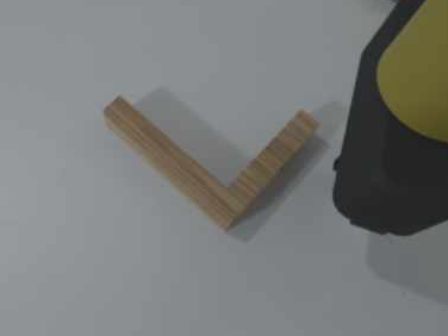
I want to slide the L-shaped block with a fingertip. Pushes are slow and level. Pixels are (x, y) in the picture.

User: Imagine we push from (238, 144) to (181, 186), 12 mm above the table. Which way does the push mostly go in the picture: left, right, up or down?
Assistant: left

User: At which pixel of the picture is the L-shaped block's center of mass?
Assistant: (211, 162)

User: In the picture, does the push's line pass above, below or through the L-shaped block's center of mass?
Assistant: Through it

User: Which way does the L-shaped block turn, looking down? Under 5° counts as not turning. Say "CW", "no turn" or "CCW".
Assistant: no turn
